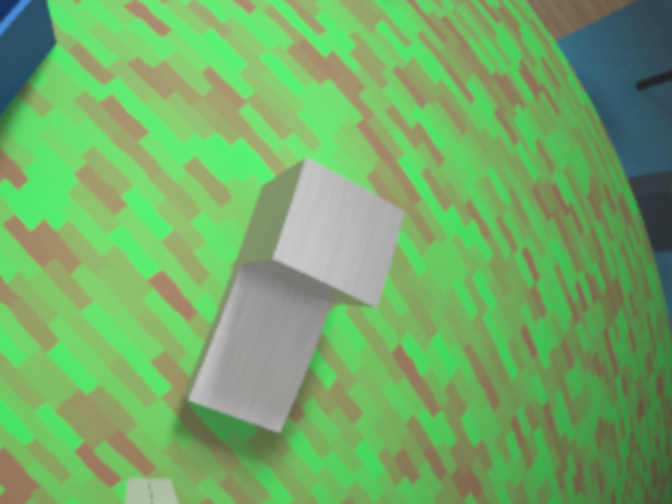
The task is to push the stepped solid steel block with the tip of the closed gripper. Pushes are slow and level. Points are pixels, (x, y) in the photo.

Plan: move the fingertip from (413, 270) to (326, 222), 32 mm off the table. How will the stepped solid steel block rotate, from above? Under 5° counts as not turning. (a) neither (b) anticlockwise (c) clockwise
b
